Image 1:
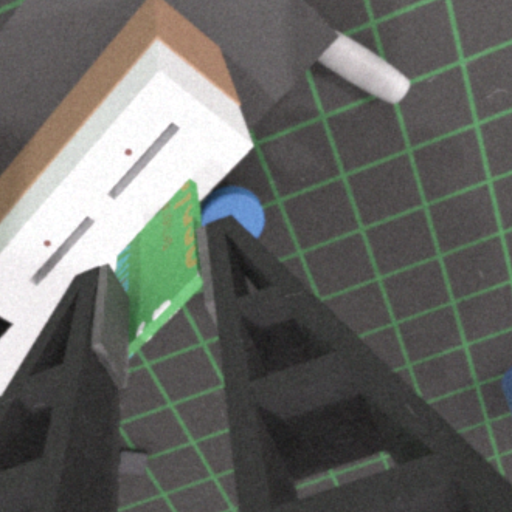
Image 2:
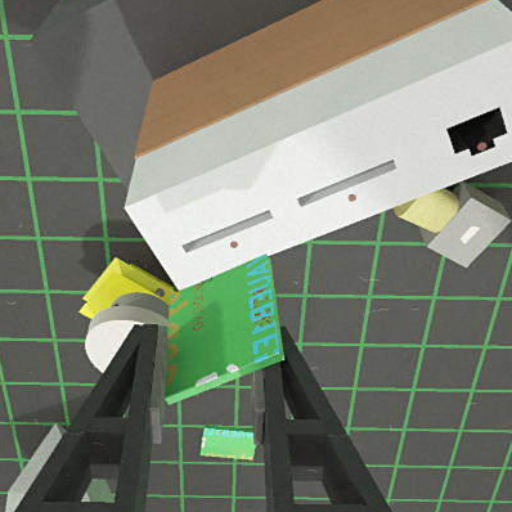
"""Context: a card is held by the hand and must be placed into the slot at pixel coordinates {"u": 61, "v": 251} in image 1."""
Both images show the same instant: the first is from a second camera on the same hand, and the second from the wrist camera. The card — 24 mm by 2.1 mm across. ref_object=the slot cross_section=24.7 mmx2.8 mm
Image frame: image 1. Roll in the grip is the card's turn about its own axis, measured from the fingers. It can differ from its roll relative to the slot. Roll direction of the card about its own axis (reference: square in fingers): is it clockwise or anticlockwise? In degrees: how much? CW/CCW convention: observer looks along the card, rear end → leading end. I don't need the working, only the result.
anticlockwise, 28 degrees

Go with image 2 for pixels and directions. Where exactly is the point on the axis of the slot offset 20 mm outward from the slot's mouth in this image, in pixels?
(358, 229)

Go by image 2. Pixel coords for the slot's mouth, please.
(345, 183)

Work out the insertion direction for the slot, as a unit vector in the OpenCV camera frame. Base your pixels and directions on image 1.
[-0.08, -0.43, 0.90]

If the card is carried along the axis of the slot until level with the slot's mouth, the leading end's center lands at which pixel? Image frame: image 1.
(154, 170)

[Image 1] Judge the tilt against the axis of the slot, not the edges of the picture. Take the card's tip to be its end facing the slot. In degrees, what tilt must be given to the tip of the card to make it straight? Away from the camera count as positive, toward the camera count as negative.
+2°

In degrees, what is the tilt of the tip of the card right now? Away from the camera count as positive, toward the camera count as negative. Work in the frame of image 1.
-2°

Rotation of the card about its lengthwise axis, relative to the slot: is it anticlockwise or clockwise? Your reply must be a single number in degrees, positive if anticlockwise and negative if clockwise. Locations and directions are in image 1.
1

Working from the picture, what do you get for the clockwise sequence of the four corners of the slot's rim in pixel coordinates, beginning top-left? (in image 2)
(296, 198), (393, 159), (397, 168), (300, 207)

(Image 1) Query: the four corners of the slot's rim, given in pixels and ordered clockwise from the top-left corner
(87, 215), (96, 221), (37, 286), (27, 281)

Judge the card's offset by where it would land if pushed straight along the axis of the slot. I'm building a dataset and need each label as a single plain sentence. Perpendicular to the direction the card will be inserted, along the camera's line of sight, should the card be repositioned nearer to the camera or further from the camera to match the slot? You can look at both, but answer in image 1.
It should be repositioned further from the camera.

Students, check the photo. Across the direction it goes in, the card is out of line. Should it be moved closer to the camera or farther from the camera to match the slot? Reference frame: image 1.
Farther

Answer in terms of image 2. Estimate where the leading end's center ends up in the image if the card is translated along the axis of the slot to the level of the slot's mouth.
(220, 221)

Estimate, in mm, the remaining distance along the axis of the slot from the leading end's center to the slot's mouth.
23.0 mm

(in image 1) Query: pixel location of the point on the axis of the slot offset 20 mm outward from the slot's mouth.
(51, 301)

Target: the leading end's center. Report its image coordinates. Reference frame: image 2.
(219, 277)

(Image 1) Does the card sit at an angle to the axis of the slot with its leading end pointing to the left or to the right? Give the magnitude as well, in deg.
right, 1 degree

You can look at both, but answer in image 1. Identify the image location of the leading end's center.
(155, 219)

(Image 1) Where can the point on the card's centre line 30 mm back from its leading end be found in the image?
(155, 317)
